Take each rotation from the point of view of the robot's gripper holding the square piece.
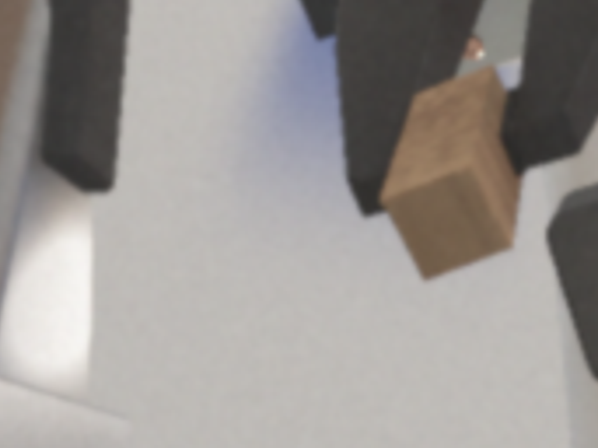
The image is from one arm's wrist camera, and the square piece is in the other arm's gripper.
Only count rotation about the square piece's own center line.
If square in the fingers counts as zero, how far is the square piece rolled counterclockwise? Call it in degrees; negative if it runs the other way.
-5
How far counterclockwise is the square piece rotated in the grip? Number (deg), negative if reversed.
-5
